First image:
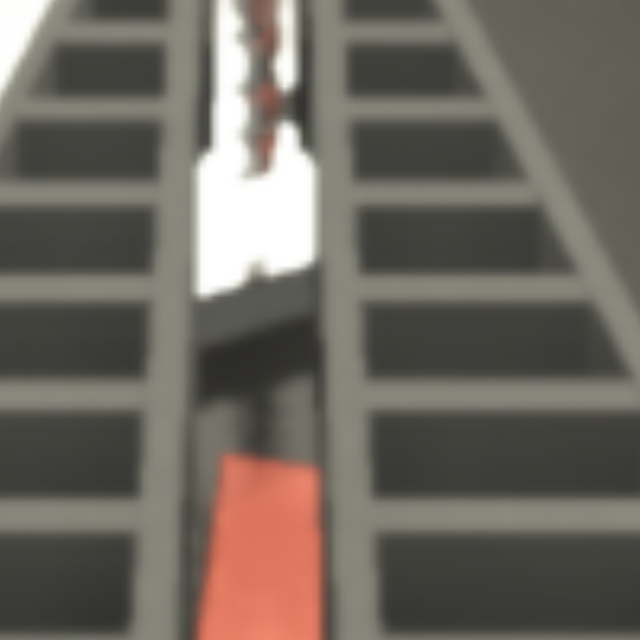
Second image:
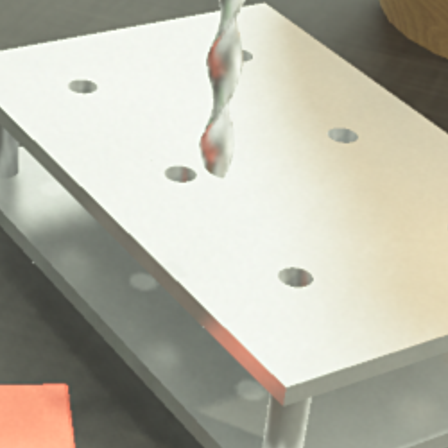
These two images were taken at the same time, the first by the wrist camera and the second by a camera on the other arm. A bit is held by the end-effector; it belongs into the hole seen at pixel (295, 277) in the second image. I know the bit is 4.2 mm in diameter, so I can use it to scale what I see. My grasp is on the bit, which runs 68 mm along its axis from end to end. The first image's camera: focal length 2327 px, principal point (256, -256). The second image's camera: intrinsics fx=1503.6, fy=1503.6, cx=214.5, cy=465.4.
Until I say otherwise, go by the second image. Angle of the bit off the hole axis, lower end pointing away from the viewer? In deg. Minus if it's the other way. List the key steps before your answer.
If it were straight, the bit would be seen about 61° from end-on
It's seen about 62° from end-on
Its upper end leans 62 - 61 = 1° away from the viewer, so its lower end points toward the viewer
Final answer: -1

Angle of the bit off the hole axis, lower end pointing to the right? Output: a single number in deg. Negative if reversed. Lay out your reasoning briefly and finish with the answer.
Lower end at (214, 170)
10 mm back along its center line: (221, 92)
If it were straight, that would be at (222, 93)
The difference has a component of 0.9 px to the left
At about 8.7 px/mm, that's 0.9 / 8.7 = 0.1 mm
Its upper end leans asin(0.1 / 10) = 1° that way, so its lower end points to the right
Final answer: 1

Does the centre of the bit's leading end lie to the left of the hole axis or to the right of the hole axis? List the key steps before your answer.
Lower end at (214, 170), hole at (295, 277)
Gap along the axis ≈ 13.5 mm
Pushed straight in, it lands at (204, 265)
Its miss has a component of 91.6 px to the left
Scale that way ≈ 8.0 px/mm
Offset = 91.6 / 8.0 = 11.4 mm
Final answer: left

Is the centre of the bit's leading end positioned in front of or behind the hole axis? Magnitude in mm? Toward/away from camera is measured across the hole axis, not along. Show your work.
The second image: lower end at (214, 170), hole at (295, 277)
The first image: lower end at (256, 172), hole at (297, 106)
Let g be the gap along the axis, d the offset away from the second image's camera, and s the offset to the right in the second image
s ≈ -11.5 mm
In the second image it looks 11.1 mm out along the axis: 0.84 g + 0.54 d + 0.02 s = 11.1
In the first image it looks -2.9 mm across the axis (right is positive): -0.97 d + 0.25 s = -2.9
Solving: g = 13.5 mm, d = 0.0 mm
Final answer: 0.0 mm
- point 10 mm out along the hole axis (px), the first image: (301, 67)
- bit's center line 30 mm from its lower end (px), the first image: (256, 40)
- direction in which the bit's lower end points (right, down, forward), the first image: [0.00, 0.48, 0.88]
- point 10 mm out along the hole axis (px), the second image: (305, 207)
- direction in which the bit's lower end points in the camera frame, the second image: [-0.08, 0.77, 0.63]
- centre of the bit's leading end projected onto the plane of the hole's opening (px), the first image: (252, 220)

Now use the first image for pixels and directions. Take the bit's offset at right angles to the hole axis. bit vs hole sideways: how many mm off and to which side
3.1 mm, left

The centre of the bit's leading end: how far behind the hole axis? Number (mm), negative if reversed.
-11.0
